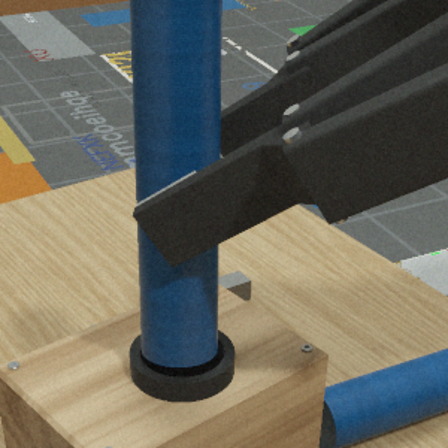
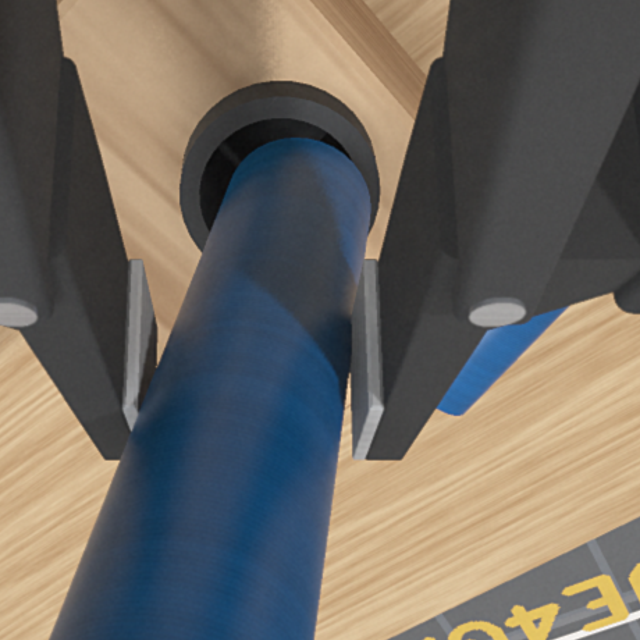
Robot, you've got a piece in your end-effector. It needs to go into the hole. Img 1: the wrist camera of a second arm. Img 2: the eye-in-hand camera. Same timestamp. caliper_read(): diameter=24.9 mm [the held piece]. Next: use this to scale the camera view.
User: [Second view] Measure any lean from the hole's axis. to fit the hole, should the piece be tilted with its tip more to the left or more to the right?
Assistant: left

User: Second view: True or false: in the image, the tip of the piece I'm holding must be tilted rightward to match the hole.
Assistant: False

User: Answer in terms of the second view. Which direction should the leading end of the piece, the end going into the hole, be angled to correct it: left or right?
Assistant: left

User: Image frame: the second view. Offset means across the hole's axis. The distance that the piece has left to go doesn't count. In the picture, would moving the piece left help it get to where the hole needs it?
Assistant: Yes

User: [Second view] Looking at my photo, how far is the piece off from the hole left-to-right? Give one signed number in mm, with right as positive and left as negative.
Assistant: +3.1 mm

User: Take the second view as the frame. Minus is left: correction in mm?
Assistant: -3.1 mm

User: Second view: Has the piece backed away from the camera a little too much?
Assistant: Yes
